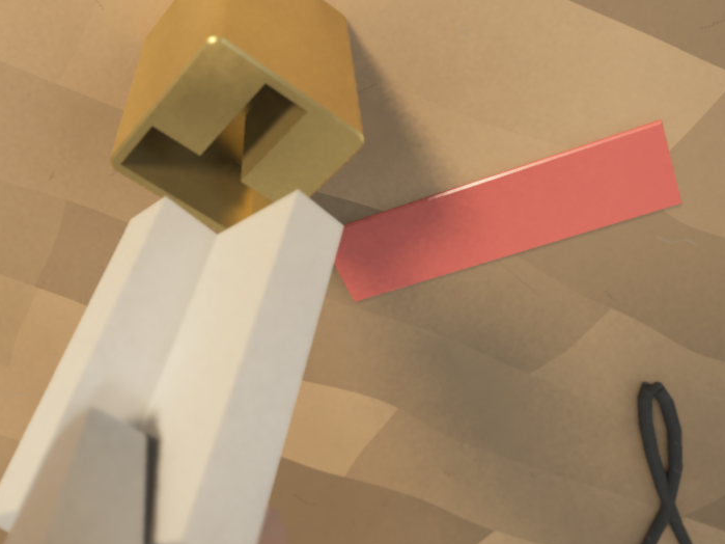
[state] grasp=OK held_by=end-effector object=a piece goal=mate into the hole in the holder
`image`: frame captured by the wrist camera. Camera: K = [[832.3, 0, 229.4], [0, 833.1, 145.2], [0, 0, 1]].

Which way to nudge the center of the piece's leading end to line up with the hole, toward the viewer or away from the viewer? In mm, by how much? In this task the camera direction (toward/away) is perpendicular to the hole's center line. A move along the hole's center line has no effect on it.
away, 1.7 mm
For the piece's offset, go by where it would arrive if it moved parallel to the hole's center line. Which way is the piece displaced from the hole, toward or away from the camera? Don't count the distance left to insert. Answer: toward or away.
toward
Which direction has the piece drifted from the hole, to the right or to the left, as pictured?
It has drifted to the right.
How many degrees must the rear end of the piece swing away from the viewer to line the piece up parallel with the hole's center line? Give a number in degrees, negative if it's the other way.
-13
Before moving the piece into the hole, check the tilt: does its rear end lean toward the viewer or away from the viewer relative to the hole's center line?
away
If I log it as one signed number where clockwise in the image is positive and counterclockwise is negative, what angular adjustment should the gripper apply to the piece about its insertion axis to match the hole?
-4°
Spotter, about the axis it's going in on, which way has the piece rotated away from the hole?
Clockwise
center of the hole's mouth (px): x=234, y=153
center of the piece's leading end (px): x=256, y=241
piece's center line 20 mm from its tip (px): x=196, y=408
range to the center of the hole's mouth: 10.7 cm
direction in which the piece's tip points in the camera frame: [0.30, -0.70, 0.65]
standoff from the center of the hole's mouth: 18.8 mm
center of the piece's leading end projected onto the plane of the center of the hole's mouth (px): x=260, y=144
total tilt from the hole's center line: 19 deg
